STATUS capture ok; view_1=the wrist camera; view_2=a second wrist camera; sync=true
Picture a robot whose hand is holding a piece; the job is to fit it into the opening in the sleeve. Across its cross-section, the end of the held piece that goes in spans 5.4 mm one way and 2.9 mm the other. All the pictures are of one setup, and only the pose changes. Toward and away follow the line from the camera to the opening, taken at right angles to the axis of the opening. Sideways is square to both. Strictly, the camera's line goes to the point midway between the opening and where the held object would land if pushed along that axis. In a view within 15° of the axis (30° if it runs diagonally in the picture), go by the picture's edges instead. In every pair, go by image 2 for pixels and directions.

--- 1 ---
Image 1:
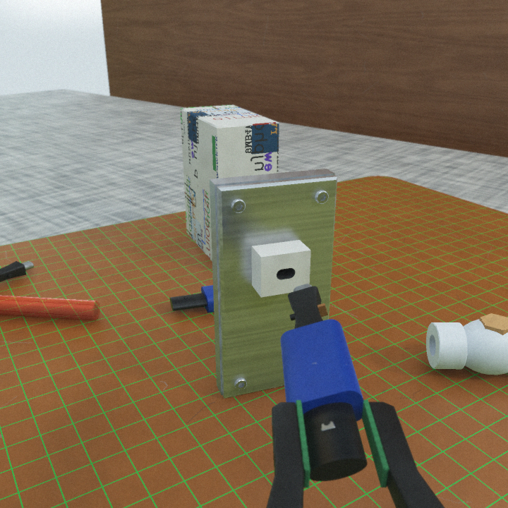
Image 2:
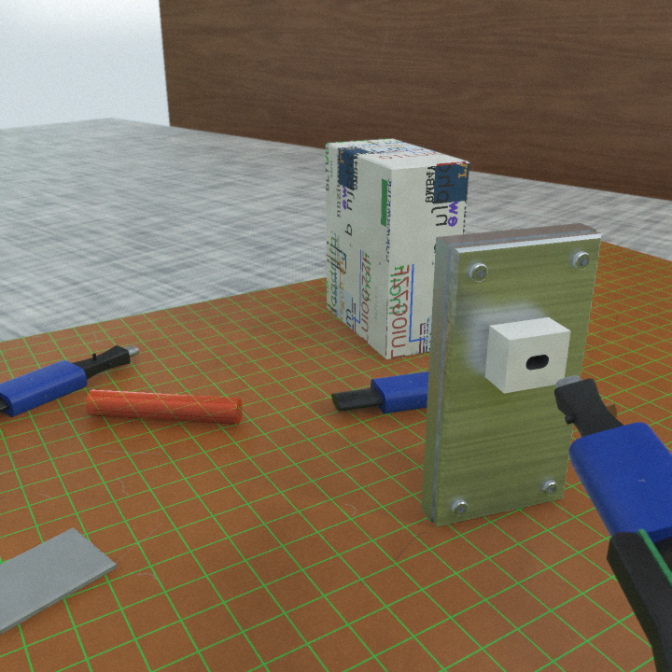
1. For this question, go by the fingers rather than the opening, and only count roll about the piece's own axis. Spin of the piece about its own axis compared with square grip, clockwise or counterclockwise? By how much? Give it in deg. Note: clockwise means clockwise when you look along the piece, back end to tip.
Counterclockwise, 18°

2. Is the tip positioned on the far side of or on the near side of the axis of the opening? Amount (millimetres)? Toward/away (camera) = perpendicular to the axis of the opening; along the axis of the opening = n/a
Far side, 1.2 mm

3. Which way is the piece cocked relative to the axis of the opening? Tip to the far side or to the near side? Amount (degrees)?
Far side, 15°

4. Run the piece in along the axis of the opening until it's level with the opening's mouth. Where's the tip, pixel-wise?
(541, 363)

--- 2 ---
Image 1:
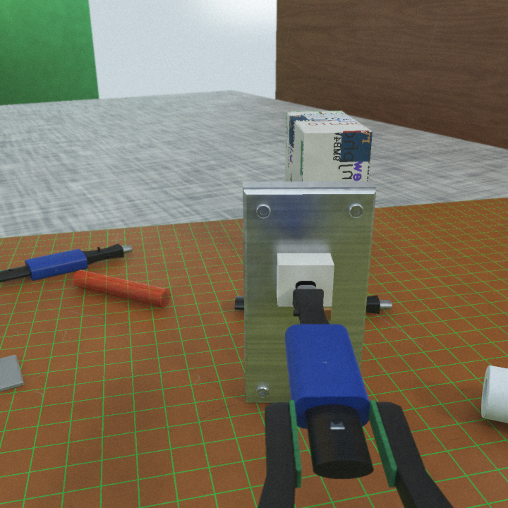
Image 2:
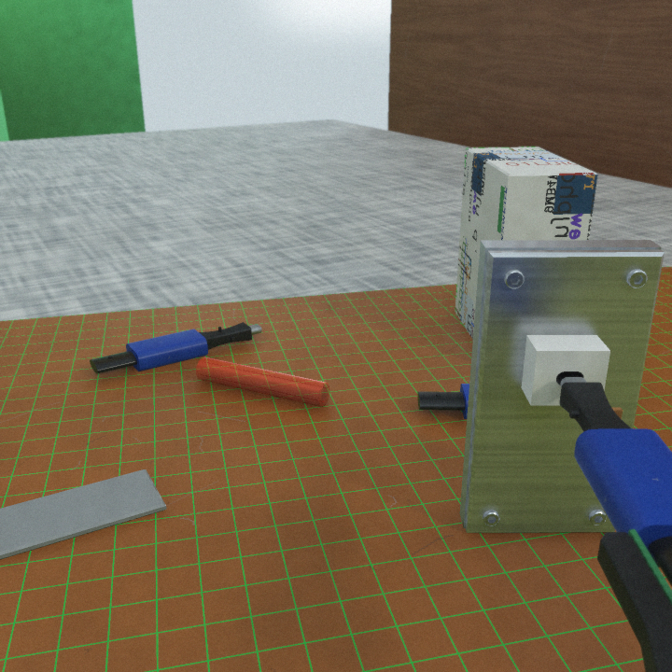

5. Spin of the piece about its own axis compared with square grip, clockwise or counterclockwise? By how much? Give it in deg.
0°

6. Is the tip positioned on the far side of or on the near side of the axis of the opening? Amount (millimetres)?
0.0 mm

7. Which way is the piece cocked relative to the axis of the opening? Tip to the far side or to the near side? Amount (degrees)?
0°

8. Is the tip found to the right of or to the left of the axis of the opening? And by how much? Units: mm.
0.0 mm

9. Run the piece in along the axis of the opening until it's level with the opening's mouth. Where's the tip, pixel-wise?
(569, 378)

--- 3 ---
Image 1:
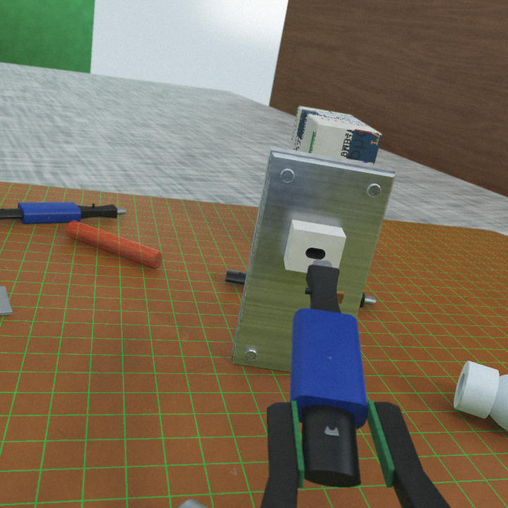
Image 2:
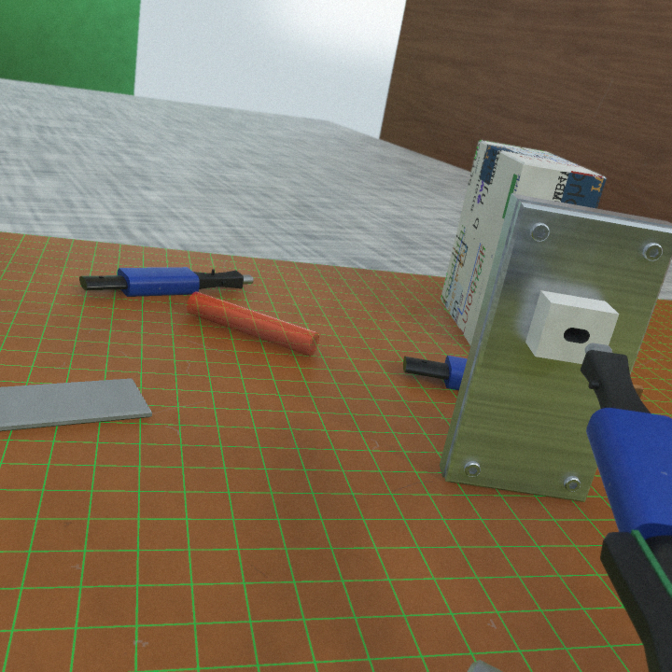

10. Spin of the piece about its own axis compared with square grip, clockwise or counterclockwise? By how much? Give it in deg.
Clockwise, 7°

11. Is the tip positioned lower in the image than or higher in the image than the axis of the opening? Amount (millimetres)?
Higher, 1.7 mm

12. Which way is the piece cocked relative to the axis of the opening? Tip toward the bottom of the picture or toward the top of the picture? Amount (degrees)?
Up, 10°

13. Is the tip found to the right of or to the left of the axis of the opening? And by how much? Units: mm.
Right, 0.4 mm

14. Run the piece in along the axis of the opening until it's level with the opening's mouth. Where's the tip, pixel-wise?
(579, 328)
